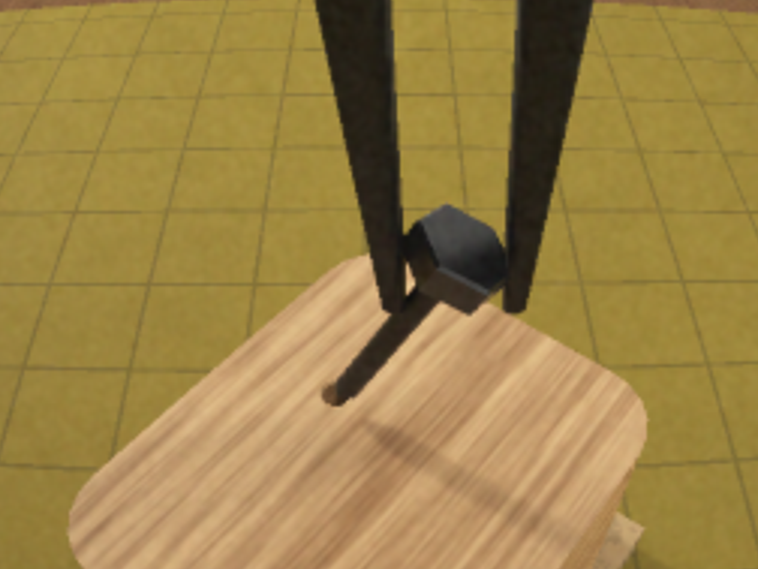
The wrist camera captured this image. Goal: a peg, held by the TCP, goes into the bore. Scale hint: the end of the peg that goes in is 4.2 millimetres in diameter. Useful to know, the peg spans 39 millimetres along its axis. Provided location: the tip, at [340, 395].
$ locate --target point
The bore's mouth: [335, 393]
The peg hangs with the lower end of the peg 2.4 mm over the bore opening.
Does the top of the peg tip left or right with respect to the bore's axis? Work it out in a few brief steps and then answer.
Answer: Tip at [340, 395]
30 mm back along its center line: [433, 286]
If it were straight, that would be at [330, 266]
The difference has a component of 102.0 px right
At about 7.22 px/mm, that's 102.0 / 7.22 = 14.1 mm
Its top leans asin(14.1 / 30) = 28° that way, so its tip points left
Answer: Right

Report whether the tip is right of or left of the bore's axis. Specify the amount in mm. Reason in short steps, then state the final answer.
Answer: Tip at [340, 395], bore at [335, 393]
Gap along the axis ≈ 2.4 mm
Pushed straight in, it lands at [340, 404]
Its miss has a component of 4.0 px right
Scale that way ≈ 6.04 px/mm
Offset = 4.0 / 6.04 = 0.7 mm
Answer: Right, 0.7 mm

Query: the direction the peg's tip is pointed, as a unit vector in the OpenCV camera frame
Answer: [-0.52, 0.61, 0.60]

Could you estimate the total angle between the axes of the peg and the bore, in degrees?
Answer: 28 degrees
